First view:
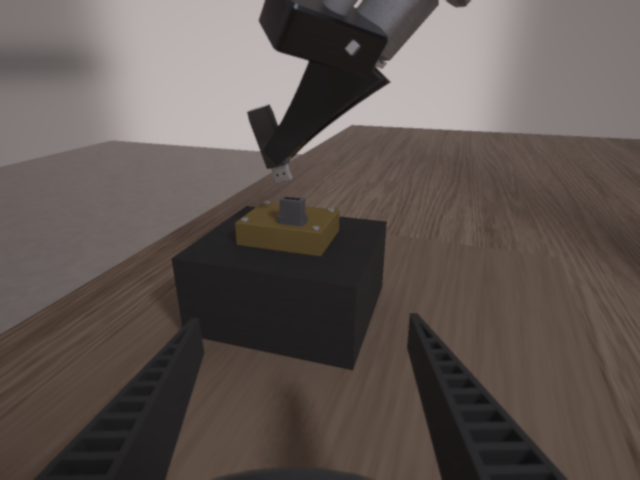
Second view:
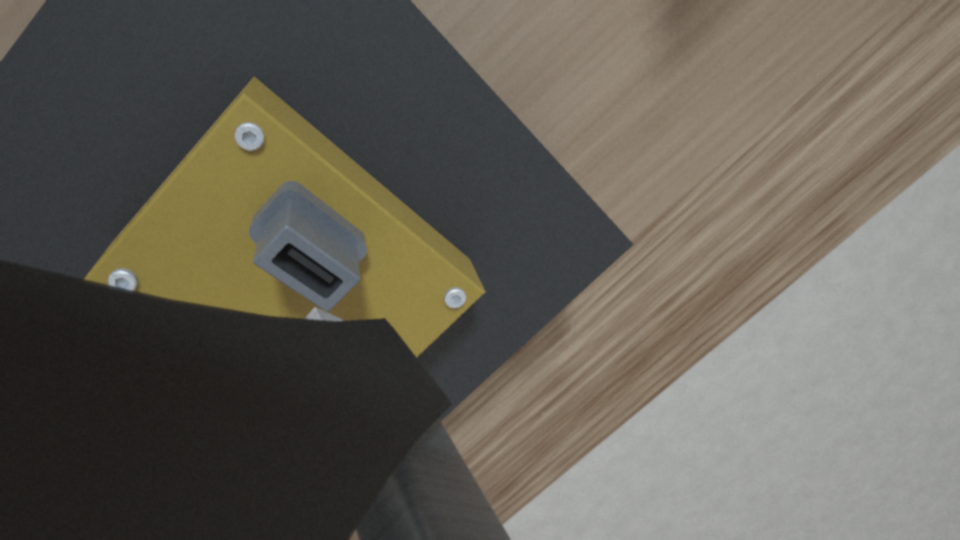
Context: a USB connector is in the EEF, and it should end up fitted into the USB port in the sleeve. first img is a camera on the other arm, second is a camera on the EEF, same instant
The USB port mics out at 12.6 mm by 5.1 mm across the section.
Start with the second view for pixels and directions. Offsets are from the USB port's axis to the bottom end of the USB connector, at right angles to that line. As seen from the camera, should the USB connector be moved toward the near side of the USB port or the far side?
near
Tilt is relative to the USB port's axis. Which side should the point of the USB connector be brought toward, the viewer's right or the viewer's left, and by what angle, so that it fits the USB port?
The viewer's right, 17°
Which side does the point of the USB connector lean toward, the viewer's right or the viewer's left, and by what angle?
The viewer's left, 17°
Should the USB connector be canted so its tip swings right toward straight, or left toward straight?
Right
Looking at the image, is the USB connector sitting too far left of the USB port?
No
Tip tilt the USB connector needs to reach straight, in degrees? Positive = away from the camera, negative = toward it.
+6°
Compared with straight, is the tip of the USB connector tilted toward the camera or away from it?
The tip is tilted 6° toward the camera.
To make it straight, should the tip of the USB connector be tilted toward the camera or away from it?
The tip should be tilted 6° away from the camera.
